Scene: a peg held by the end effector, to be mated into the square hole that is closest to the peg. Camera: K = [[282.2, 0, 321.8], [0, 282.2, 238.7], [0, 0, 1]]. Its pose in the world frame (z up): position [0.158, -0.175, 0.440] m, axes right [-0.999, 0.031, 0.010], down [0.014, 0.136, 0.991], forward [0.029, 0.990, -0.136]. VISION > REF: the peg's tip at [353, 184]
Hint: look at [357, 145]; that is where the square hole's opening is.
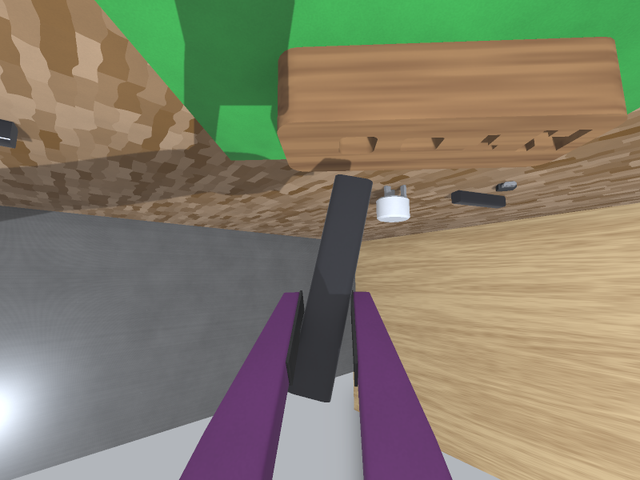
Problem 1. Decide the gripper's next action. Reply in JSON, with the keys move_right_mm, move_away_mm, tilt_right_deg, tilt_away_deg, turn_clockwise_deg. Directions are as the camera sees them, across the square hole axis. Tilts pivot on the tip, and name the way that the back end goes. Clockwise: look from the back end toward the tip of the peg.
{"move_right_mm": 2.3, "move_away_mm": 2.7, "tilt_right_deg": 12, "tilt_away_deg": 7, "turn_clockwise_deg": 3}

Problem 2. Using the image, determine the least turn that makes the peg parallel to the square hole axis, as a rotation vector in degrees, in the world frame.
[-5, -13, 0]

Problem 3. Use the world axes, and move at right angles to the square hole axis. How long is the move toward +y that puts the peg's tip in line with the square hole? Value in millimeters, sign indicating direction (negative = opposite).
2.5

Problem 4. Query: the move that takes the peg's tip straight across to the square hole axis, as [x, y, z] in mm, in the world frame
[-2.5, 2.5, 0.0]

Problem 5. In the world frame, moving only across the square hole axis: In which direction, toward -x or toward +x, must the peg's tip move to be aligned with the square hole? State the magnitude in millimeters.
2.5 mm -x
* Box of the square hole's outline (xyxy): [338, 136, 378, 154]
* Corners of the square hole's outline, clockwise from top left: [339, 137], [378, 136], [373, 153], [338, 154]
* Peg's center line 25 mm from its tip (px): [342, 237]
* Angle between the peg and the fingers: 50.1°
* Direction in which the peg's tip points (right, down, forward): [0.22, -0.95, 0.22]
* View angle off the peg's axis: 65.5°
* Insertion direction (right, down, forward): [-0.01, -0.99, 0.14]
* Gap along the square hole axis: 19.7 mm
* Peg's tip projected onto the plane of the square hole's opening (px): [352, 143]
